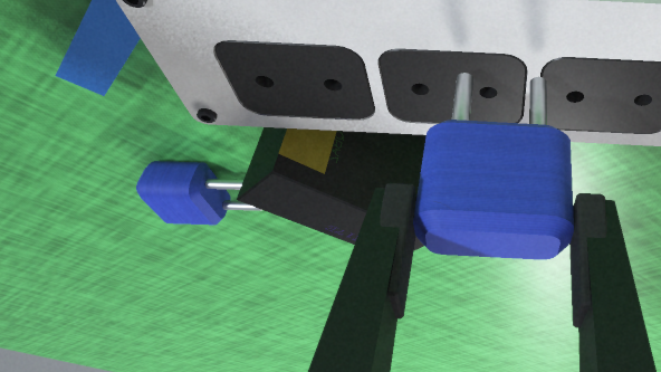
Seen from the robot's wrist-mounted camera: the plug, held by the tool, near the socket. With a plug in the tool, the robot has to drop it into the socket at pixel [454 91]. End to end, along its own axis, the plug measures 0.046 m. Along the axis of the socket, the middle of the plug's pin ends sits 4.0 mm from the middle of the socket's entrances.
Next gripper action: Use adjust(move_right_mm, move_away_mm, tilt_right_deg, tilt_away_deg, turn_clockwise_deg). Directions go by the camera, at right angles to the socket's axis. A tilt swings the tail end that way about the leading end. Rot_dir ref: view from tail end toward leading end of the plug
adjust(-12.4, 11.5, 0, -1, -1)
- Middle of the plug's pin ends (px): (501, 78)
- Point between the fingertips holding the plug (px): (494, 203)
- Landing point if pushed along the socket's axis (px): (502, 67)
